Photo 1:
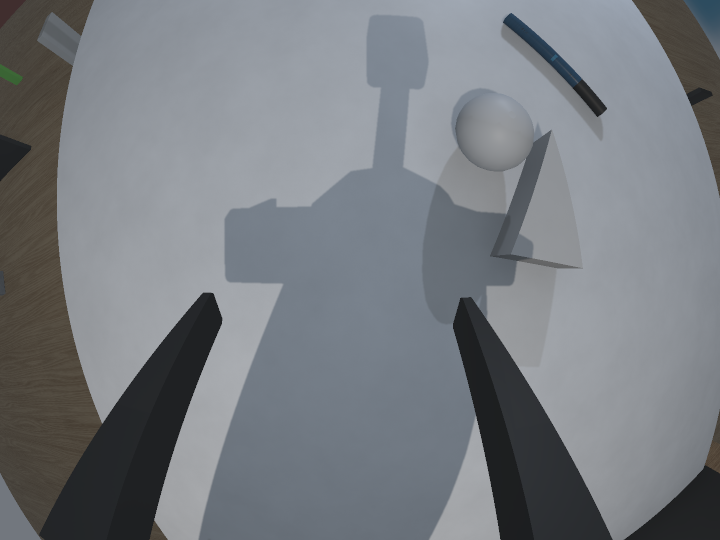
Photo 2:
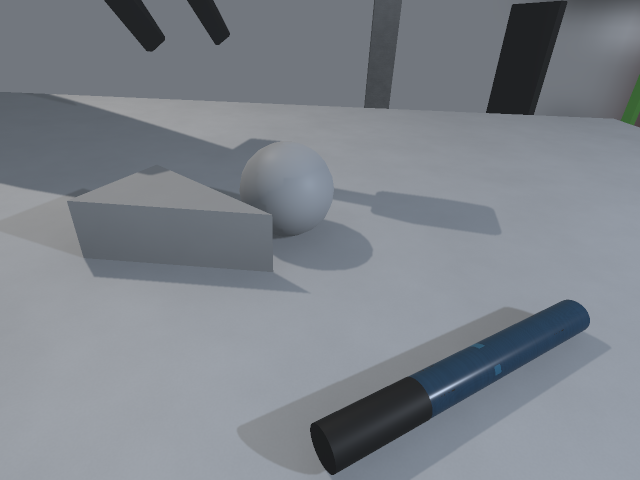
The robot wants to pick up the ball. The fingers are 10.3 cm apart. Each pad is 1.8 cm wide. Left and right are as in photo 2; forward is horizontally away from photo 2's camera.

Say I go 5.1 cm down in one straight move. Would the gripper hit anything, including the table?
No.
